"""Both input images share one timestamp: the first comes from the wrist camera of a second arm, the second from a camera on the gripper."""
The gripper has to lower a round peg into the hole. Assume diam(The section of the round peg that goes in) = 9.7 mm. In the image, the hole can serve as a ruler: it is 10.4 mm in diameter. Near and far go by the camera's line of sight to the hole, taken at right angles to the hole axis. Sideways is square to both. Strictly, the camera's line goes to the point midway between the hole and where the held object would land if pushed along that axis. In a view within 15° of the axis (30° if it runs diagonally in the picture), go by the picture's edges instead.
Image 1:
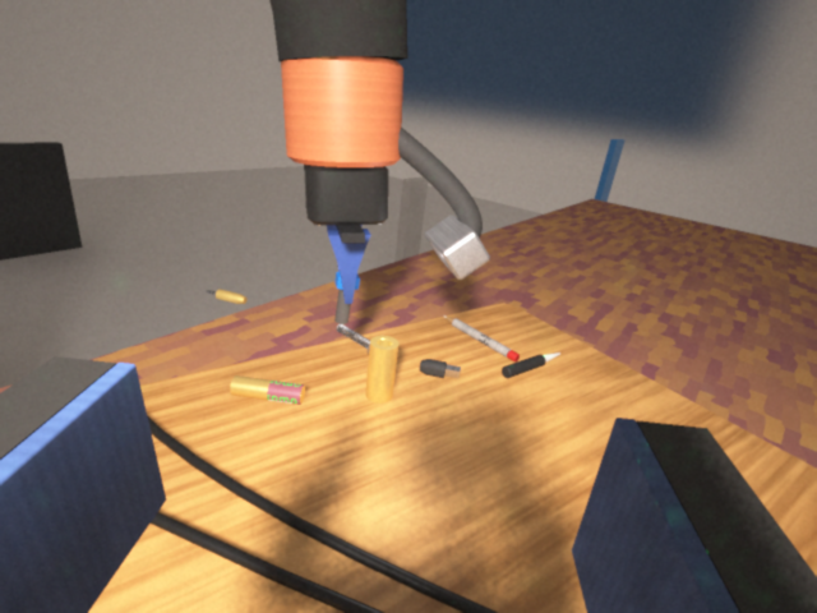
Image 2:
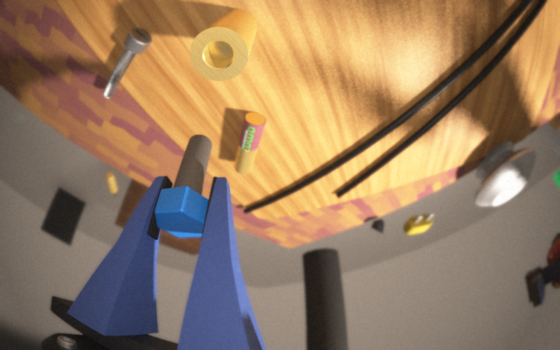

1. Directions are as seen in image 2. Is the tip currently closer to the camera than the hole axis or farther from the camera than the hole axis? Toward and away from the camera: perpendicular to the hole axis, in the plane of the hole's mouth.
Farther
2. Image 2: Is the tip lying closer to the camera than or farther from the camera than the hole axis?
Farther
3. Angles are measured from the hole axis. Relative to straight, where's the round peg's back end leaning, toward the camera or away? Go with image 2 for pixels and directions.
It's leaning toward the camera.
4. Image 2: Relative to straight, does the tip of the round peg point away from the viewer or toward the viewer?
away
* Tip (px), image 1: (341,320)
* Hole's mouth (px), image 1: (384,342)
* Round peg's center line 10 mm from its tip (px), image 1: (343,308)
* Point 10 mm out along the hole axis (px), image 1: (385,330)
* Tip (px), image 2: (200,144)
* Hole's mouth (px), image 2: (218,55)
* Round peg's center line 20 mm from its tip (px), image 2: (189,183)
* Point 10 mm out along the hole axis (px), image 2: (211,66)
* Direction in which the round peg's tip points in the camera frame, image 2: [-0.08, -0.73, 0.68]
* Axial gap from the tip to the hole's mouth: 12 mm
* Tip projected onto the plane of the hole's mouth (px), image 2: (206,125)
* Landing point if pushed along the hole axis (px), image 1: (340,335)
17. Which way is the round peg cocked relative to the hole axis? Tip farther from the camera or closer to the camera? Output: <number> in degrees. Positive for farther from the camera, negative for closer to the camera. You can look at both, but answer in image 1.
2
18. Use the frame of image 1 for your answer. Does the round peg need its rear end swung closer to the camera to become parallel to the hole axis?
No
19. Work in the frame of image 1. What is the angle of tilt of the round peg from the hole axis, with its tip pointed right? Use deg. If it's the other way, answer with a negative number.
-5
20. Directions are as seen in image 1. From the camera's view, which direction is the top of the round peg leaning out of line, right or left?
Right
